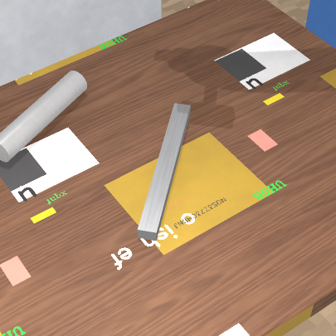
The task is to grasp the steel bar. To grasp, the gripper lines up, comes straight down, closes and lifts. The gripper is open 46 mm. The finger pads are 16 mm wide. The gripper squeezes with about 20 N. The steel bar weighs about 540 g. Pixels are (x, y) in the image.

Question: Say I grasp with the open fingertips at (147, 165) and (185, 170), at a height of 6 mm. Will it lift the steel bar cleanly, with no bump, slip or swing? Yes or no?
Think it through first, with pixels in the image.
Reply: Way in: clear.
The fingers overlap it by 9 mm from their tips.
Width at the pads: 21 mm
Once gripped, the pads press on it head-on.
Weight: about 540 g
Center of mass: (166, 166), 1 mm horizontally from the middle of where it's gripped
The pads can hold that.
Answer: Yes
